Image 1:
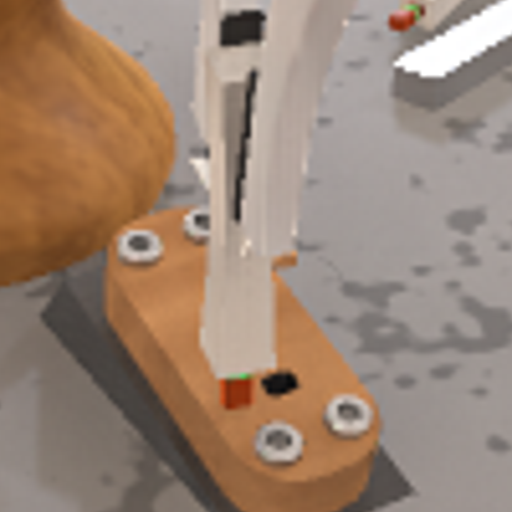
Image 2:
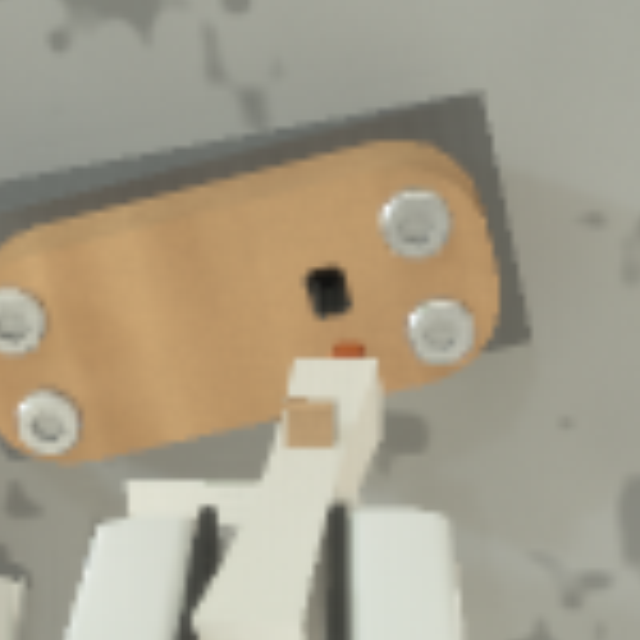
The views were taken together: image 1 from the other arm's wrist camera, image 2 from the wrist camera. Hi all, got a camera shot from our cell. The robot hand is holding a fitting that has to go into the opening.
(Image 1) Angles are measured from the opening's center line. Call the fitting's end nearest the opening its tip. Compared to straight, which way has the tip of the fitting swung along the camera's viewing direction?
Toward the camera
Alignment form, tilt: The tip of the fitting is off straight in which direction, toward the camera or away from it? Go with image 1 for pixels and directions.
The tip is off straight by 6.2° toward the camera.
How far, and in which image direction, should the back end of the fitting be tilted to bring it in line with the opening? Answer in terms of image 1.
4.8° to the right
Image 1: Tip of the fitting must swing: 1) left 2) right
1
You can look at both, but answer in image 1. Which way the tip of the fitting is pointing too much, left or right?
It points too much to the right.
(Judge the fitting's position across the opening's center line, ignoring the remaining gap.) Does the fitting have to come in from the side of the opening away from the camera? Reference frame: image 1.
No
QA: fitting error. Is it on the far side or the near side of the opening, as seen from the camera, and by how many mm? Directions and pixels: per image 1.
Near side, 4 mm
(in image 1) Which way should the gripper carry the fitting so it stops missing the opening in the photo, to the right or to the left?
It should carry it to the right.
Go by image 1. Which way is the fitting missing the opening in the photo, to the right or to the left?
It's missing it to the left.
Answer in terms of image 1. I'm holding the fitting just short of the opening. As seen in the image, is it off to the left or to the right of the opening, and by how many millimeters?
To the left, 5 mm
